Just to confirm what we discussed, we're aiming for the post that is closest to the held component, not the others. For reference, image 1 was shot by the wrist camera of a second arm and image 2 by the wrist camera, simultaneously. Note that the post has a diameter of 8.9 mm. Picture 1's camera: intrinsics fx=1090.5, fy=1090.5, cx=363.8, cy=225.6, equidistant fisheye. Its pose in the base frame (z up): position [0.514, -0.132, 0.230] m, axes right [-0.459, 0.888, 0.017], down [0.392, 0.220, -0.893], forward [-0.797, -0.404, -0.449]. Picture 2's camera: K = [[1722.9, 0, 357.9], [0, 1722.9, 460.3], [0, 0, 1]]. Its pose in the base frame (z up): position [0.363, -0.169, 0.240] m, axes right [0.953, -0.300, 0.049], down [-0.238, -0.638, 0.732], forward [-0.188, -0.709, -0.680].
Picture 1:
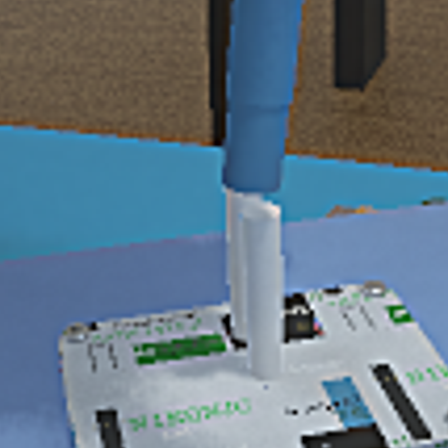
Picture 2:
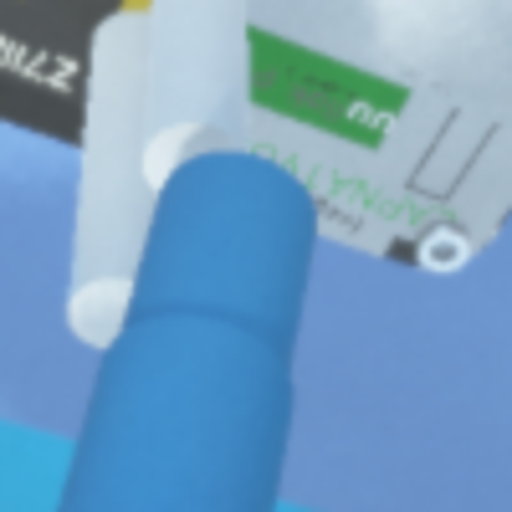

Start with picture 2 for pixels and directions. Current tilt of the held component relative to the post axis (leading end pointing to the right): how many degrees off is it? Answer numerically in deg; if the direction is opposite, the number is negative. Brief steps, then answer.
Leading end at (238, 213)
20 mm back along its center line: (196, 388)
If it were straight, that would be at (238, 386)
The difference has a component of 42.0 px to the left
At about 13.69 px/mm, that's 42.0 / 13.69 = 3.1 mm
Its tail end leans asin(3.1 / 20) = 9° that way, so its leading end points to the right
Answer: 9
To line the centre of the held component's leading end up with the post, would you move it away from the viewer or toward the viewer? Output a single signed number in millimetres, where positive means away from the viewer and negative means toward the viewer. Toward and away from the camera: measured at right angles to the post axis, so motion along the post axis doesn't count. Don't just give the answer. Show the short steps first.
Picture 2: leading end at (238, 213), post at (195, 166)
Picture 1: leading end at (251, 185), post at (261, 211)
Let g be the gap along the axis, d the offset away from picture 2's camera, and s the offset to the right in picture 2
s ≈ 3.5 mm
In picture 2 it looks 3.6 mm out along the axis: 0.61 g + 0.79 d - 0.02 s = 3.6
In picture 1 it looks 5.8 mm out along the axis: 0.9 g + 0.35 d - 0.26 s = 5.8
Solving: g = 8.1 mm, d = -1.6 mm
Answer: 1.6
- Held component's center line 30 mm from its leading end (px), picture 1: (263, 51)
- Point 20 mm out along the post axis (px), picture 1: (259, 128)
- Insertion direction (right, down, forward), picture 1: [-0.02, 0.89, 0.45]
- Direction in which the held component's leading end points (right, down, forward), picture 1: [-0.11, 0.94, 0.33]
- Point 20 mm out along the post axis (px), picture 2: (192, 326)
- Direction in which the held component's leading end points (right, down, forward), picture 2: [0.11, -0.74, 0.66]
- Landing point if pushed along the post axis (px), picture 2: (238, 152)
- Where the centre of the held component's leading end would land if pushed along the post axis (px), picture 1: (252, 218)
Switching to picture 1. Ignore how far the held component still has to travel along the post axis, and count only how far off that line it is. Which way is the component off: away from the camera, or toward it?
toward
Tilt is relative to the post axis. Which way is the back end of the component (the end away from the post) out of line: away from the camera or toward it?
Away from the camera
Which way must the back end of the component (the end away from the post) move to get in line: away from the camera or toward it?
Toward it
